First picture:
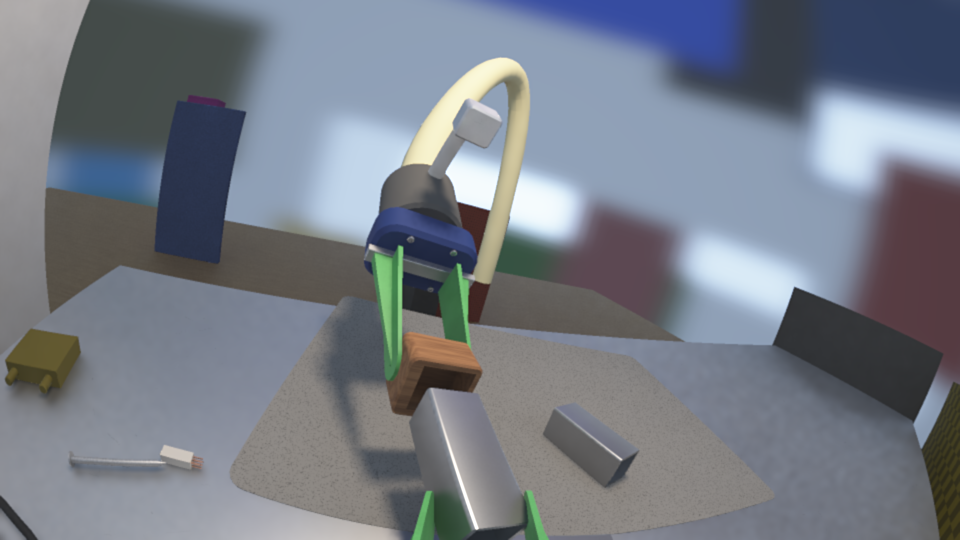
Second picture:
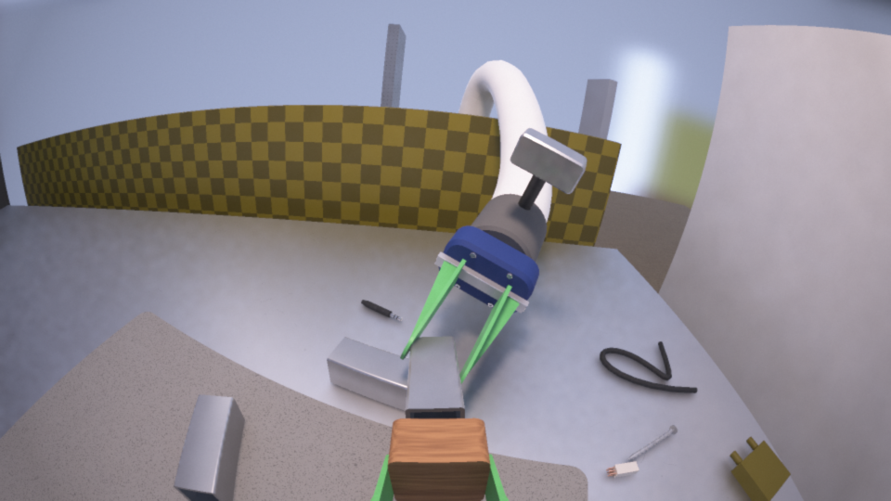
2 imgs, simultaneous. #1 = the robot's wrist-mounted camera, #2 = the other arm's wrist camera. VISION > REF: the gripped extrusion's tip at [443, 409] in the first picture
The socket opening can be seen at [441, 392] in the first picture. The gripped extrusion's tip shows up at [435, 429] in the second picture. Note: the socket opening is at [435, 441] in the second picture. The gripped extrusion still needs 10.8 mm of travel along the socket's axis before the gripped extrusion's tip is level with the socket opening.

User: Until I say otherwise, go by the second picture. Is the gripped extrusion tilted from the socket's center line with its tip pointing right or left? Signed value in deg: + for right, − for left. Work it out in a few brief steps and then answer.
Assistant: Tip at [435, 429]
50 mm back along its center line: [433, 375]
If it were straight, that would be at [435, 367]
The difference has a component of 1.9 px left
At about 1.57 px/mm, that's 1.9 / 1.57 = 1.2 mm
Its tail end leans asin(1.2 / 50) = 1° that way, so its tip points right
Answer: 1
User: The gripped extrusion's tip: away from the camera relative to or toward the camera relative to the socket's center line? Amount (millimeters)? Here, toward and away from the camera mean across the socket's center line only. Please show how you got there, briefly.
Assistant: The second picture: tip at [435, 429], socket at [435, 441]
The first picture: tip at [443, 409], socket at [441, 392]
Let g be the gap along the axis, d the offset away from the second picture's camera, and s the offset to the right in the second picture
s ≈ 0.2 mm
In the second picture it looks 6.9 mm out along the axis: 0.81 g - 0.59 d = 6.9
In the first picture it looks 9.2 mm out along the axis: 0.69 g + 0.58 d - 0.43 s = 9.2
Solving: g = 10.8 mm, d = 3.1 mm
Answer: away, 3.1 mm
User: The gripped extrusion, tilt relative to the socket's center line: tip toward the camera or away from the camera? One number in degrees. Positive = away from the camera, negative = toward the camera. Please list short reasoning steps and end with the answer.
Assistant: Tip at [435, 429]
50 mm back along its center line: [433, 375]
If it were straight, that would be at [435, 367]
The difference has a component of 6.9 px away from the camera
At about 1.14 px/mm, that's 6.9 / 1.14 = 6.1 mm
Its tail end leans asin(6.1 / 50) = 7° that way, so its tip points toward the camera
Answer: -7
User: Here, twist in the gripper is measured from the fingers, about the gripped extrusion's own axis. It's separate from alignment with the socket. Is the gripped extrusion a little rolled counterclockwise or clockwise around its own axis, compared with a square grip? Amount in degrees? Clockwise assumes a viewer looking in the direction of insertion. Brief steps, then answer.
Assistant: Across its tip, its midline runs from [406, 429] to [464, 427]
Square in the fingers, that would run from [409, 420] to [460, 436]
So it's rolled about 28° clockwise
Answer: clockwise, 28 degrees
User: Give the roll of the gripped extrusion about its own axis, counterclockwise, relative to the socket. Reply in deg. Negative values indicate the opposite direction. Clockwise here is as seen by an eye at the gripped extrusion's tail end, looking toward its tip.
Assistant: -1
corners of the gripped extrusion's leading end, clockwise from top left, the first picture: [428, 387], [480, 393], [457, 428], [407, 424]
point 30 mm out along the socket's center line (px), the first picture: [456, 431]
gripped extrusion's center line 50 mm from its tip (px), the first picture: [471, 491]
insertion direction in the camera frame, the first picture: [-0.33, -0.38, 0.86]
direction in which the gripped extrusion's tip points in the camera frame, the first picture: [-0.30, -0.49, 0.82]
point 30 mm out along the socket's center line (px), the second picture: [435, 399]
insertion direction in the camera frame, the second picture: [0.02, 0.37, -0.93]
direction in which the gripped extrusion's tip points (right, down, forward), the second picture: [0.05, 0.26, -0.97]
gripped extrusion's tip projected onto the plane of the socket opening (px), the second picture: [435, 445]
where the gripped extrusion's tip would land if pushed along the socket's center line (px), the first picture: [438, 396]
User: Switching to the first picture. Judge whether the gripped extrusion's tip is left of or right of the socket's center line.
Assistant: left
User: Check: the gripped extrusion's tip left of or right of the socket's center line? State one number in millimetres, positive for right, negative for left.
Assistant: -2.1
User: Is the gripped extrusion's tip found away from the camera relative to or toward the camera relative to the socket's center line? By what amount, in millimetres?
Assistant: away, 2.5 mm
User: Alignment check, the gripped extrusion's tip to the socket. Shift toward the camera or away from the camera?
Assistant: toward
